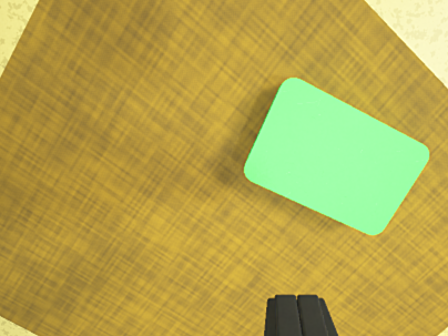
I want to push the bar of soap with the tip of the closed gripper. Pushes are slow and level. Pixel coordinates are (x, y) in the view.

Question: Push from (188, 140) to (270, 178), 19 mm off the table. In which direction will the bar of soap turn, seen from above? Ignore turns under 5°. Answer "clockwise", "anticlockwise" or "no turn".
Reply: anticlockwise

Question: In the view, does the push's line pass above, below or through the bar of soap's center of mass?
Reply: Below it
